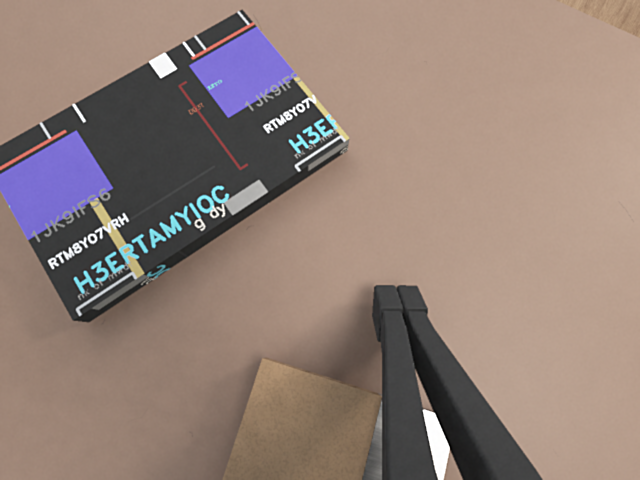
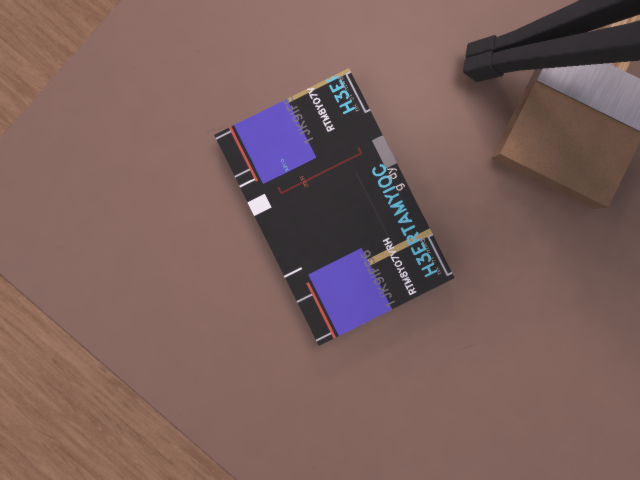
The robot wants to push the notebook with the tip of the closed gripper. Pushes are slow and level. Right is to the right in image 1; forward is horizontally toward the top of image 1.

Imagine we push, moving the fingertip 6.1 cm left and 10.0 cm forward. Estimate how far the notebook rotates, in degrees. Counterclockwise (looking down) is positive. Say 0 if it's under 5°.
35

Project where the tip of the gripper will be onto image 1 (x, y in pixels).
(251, 82)

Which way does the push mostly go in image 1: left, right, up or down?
up

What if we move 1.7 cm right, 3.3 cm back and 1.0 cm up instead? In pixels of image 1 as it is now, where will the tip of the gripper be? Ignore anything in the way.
(452, 392)

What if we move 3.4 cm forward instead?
(390, 218)
